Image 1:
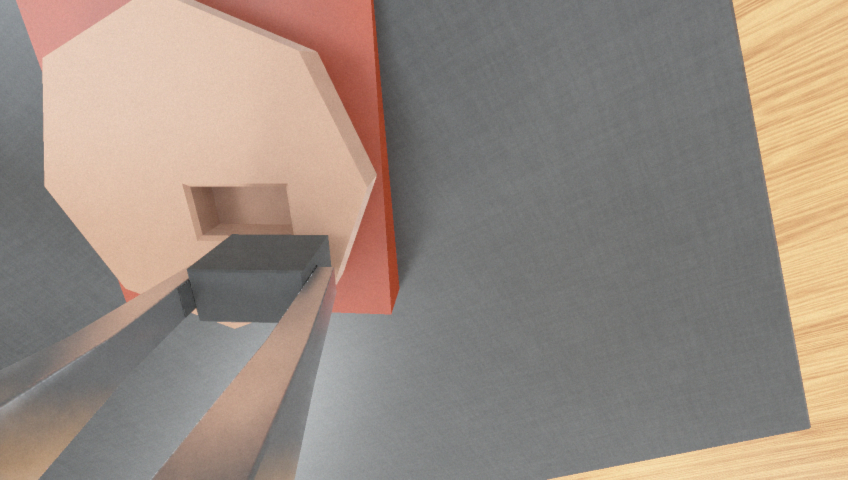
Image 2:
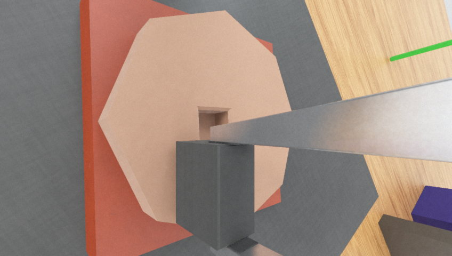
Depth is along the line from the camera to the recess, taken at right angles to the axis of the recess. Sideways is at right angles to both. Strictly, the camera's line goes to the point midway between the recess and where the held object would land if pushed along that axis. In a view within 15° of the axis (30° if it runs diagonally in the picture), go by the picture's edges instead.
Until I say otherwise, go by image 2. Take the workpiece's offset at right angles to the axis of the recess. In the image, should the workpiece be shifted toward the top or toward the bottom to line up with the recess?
Toward the top

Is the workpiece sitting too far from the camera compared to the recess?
No

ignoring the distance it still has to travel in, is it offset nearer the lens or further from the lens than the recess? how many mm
nearer the lens, 16.4 mm

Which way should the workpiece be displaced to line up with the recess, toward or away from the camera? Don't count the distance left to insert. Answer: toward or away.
away

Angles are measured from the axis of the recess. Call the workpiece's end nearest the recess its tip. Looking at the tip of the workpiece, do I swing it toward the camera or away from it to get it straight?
Away

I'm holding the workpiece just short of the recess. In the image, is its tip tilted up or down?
Up
